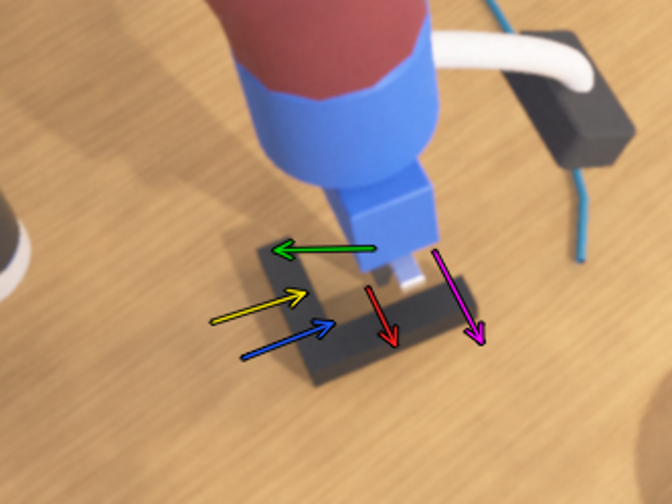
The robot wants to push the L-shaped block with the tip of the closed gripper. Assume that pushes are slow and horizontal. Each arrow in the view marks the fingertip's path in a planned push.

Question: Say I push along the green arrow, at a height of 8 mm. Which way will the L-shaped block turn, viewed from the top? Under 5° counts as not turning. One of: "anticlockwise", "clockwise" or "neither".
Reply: anticlockwise
